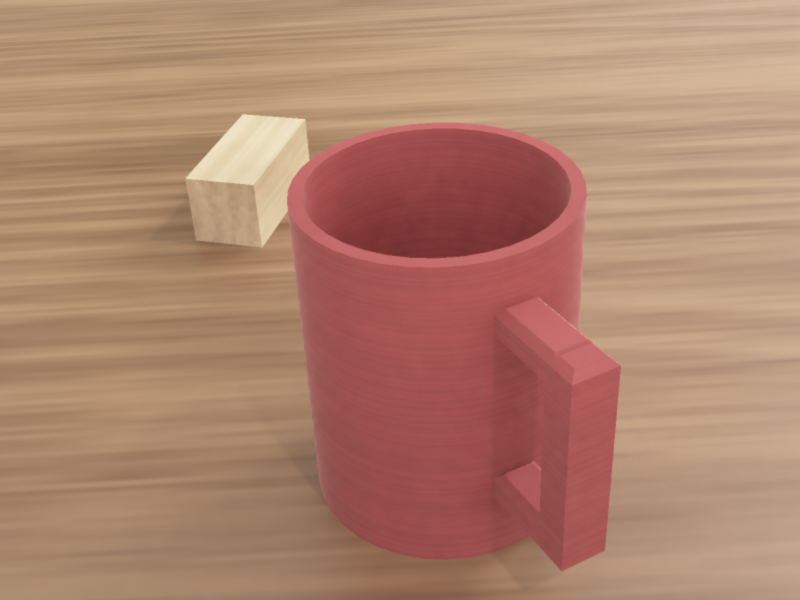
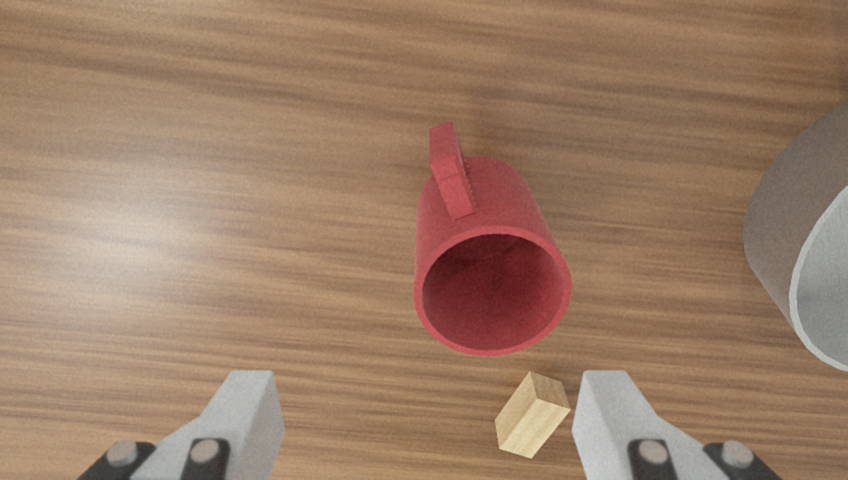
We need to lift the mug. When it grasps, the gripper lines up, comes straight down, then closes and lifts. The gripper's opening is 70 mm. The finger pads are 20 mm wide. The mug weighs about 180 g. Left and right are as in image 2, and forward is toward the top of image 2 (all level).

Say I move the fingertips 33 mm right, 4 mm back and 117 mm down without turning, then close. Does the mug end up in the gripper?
Yes
